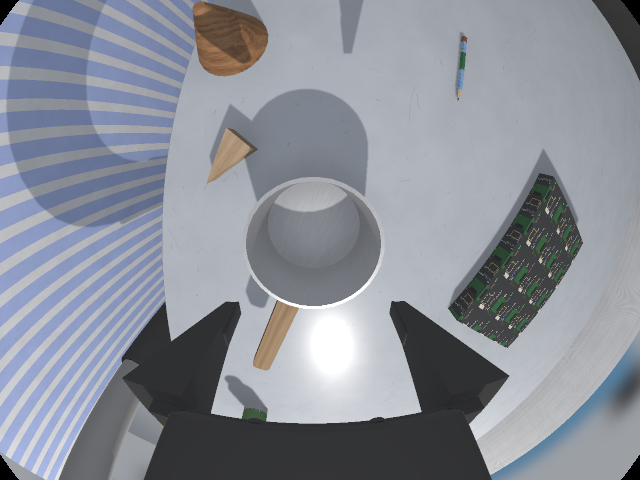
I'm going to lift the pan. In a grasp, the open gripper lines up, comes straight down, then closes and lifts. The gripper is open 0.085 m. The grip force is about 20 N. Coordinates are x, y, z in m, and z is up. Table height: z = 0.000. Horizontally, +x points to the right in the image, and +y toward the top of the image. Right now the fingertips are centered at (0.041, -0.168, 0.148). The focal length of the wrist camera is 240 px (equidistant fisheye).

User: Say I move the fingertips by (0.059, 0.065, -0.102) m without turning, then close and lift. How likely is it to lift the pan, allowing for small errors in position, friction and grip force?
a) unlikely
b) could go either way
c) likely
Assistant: a

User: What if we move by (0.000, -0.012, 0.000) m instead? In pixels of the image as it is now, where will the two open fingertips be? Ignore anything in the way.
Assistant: (244, 323) and (386, 323)

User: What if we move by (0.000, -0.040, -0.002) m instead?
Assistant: (252, 351) and (379, 351)

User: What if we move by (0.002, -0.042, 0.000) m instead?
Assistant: (255, 356) and (383, 355)

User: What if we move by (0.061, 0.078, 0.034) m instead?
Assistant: (375, 163) and (549, 187)
